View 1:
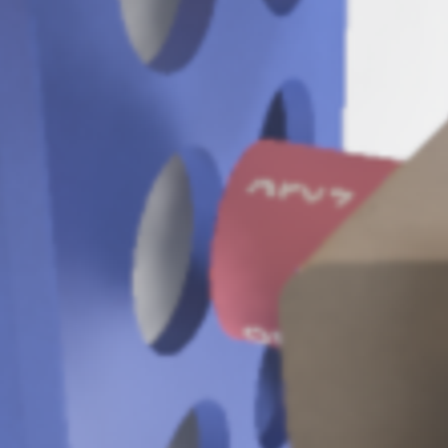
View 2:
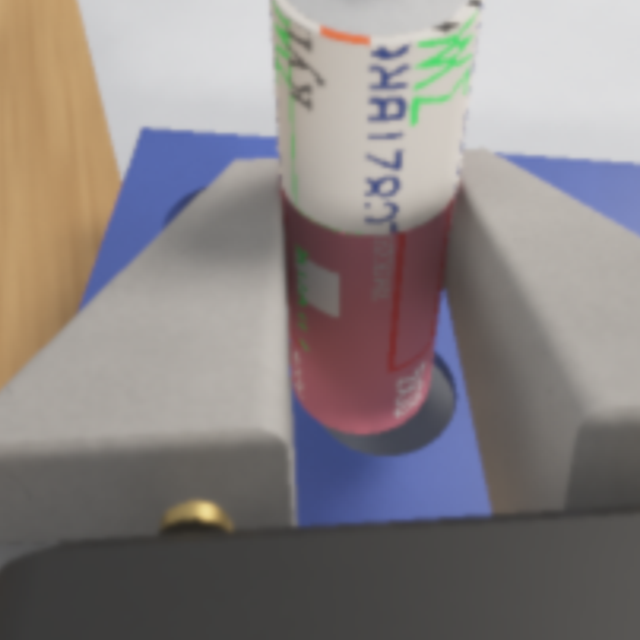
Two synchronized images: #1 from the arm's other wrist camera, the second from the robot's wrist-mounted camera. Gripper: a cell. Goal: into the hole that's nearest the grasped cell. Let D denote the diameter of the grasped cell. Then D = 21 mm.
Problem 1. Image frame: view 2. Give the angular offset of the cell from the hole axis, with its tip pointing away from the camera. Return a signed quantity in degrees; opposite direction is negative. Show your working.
Tip at x=360, y=373
50 mm back along its center line: x=370, y=128
If it were straight, that would be at x=370, y=128
The difference has a component of 0.0 px farther from the camera
At about 6.08 px/mm, that's 0.0 / 6.08 = 0.0 mm
Its rear end leans asin(0.0 / 50) = 0° that way
Answer: 0
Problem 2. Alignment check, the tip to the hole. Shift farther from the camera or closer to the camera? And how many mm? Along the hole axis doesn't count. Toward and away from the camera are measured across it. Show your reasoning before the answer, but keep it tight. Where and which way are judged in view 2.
View 2: tip at x=360, y=373, hole at x=384, y=391
View 1: tip at x=249, y=239, hole at x=183, y=251
Let g be the gap along the axis, d the offset away from view 2's camera, and s the offset to the right in view 2
s ≈ -3.8 mm
In view 2 it looks 2.3 mm out along the axis: 0.53 g + 0.85 d + 0.02 s = 2.3
In view 1 it looks 6.3 mm out along the axis: 0.92 g + 0.35 d + 0.17 s = 6.3
Solving: g = 8.5 mm, d = -2.5 mm
Answer: 2.5 mm farther
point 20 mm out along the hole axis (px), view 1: x=361, y=278
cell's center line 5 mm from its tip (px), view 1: x=295, y=246
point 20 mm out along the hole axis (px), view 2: x=390, y=316
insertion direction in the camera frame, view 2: [0.01, 0.65, 0.76]
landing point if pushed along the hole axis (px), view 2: x=359, y=403
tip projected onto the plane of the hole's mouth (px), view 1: x=171, y=227
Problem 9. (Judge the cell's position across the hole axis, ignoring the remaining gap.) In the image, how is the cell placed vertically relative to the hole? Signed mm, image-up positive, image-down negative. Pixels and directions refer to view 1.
+2.3 mm
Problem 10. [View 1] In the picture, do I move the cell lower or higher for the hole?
Move it lower in the picture.
